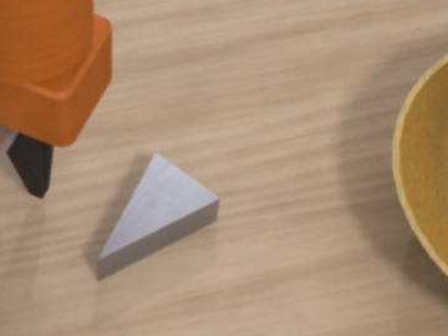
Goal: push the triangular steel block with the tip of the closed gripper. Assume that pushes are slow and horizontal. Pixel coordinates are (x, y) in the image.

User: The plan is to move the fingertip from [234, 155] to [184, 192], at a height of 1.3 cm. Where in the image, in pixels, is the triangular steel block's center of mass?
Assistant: [157, 214]

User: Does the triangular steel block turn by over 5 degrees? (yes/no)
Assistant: no
